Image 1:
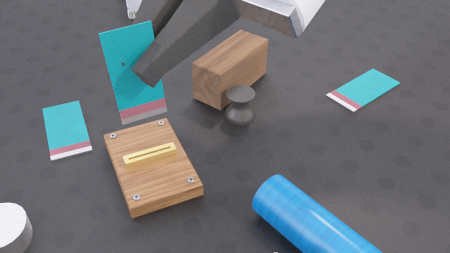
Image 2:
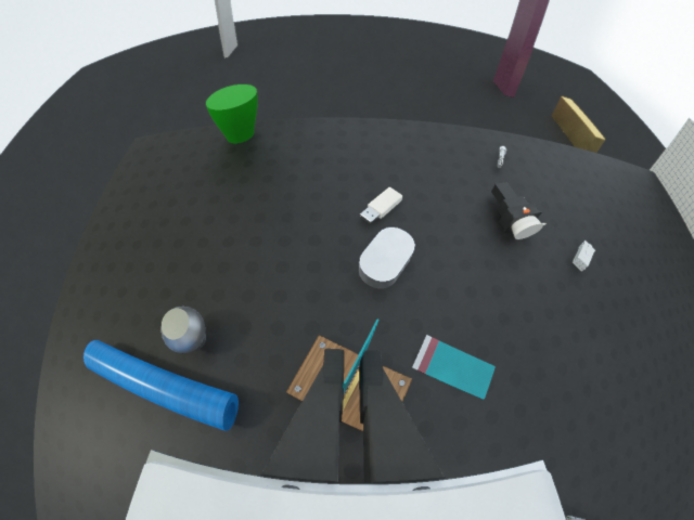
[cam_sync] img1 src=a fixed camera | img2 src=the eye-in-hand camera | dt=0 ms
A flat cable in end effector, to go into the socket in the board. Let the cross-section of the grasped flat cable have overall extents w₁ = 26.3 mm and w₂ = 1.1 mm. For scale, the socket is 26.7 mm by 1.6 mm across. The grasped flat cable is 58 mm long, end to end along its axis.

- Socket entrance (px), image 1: (149, 152)
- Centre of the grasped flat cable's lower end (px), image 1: (145, 117)
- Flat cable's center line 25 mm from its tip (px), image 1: (137, 82)
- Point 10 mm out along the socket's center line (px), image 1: (148, 140)
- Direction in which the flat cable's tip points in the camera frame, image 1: [0.05, 0.74, 0.67]
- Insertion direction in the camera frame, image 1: [0.00, 0.76, 0.65]
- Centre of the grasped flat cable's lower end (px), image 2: (351, 380)
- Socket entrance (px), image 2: (349, 386)
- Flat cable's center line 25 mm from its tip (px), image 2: (354, 370)
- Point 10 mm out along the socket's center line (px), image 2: (349, 384)
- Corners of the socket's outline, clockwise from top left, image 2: (357, 366), (360, 367), (340, 405), (338, 404)
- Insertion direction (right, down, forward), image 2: [-0.04, 0.51, 0.86]
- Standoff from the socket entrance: 28 mm
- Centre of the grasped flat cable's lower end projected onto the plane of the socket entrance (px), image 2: (349, 386)
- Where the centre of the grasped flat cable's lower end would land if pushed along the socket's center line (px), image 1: (150, 152)
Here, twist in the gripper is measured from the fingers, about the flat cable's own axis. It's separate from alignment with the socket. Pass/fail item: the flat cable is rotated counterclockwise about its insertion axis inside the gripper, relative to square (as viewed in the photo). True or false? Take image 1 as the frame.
False
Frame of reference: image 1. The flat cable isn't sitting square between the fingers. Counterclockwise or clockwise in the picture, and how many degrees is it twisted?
Clockwise, 25°
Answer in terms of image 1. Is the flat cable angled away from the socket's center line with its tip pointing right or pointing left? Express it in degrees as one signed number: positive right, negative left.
3
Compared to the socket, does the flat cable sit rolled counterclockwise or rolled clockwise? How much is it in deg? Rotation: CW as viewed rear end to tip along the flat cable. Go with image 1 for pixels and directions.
1° clockwise
